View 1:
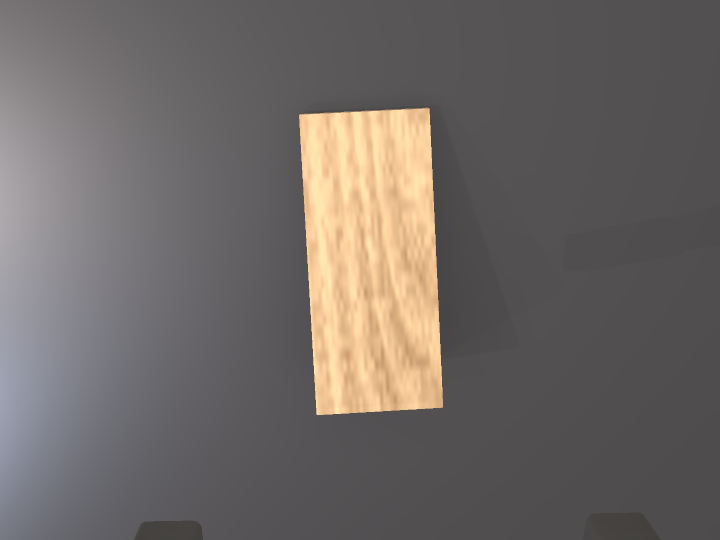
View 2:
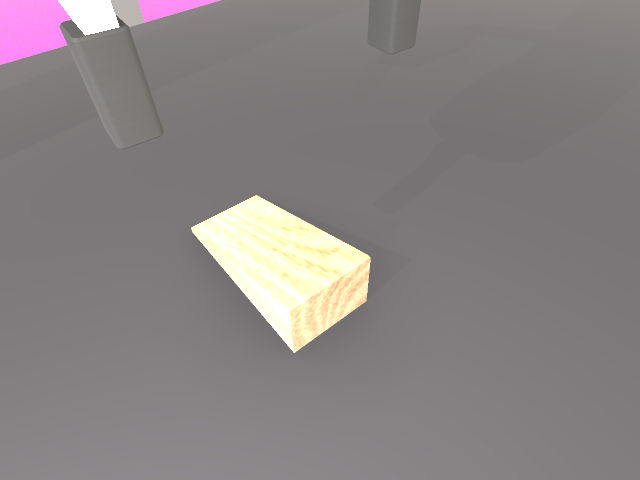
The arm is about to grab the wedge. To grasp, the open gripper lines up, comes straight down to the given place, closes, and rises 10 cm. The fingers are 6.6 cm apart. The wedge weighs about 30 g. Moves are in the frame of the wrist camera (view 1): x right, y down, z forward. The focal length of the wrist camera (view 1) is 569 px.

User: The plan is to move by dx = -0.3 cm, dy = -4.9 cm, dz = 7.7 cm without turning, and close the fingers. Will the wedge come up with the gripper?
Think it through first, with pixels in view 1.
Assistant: Open fingertips: (264, 265) and (477, 265)
Their height above the table: 0.6 cm
Way in: clear.
The fingers overlap it by 1.2 cm from their tips.
Width at the pads: 3.7 cm
Once gripped, the pads press on it head-on.
Weight: about 30 g
Center of mass: (372, 292), 0.8 cm horizontally from the middle of where it's gripped
The pads can hold that.
Answer: Yes.
